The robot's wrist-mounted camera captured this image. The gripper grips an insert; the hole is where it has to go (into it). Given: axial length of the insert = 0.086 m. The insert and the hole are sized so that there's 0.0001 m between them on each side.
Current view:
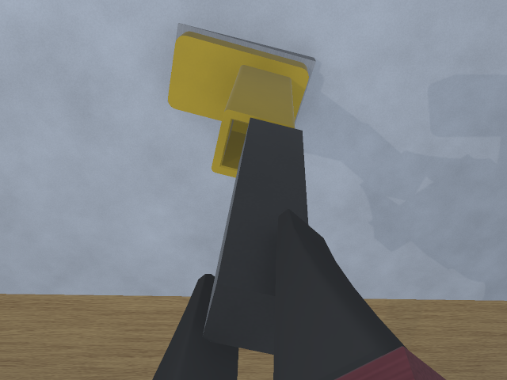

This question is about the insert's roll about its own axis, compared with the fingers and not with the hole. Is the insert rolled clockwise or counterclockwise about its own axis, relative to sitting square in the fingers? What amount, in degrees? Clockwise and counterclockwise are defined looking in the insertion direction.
30° counterclockwise

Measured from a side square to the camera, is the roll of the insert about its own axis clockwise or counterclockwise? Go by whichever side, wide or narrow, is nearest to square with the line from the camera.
clockwise

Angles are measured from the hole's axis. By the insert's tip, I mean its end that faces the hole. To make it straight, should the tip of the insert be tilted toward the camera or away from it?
The tip should be tilted 3° away from the camera.

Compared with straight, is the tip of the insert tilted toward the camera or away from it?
The tip is tilted 3° toward the camera.

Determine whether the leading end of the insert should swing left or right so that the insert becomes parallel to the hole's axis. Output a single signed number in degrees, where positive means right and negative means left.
-1

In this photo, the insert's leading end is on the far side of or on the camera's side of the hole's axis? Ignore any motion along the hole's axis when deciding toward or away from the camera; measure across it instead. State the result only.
camera's side

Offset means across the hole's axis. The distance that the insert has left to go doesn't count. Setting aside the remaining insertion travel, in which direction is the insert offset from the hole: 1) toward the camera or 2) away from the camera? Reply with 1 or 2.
1

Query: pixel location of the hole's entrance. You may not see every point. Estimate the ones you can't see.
(251, 150)

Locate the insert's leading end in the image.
(269, 146)

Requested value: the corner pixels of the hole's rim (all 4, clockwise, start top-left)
(232, 120), (284, 133), (269, 178), (221, 165)

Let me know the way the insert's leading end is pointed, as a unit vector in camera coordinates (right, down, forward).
[0.08, -0.57, 0.82]

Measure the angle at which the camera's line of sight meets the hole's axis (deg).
26

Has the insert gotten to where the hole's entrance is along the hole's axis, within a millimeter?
yes

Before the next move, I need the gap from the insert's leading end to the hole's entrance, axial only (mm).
1

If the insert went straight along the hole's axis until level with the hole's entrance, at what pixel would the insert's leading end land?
(269, 146)

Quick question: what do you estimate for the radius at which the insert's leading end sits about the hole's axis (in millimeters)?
8
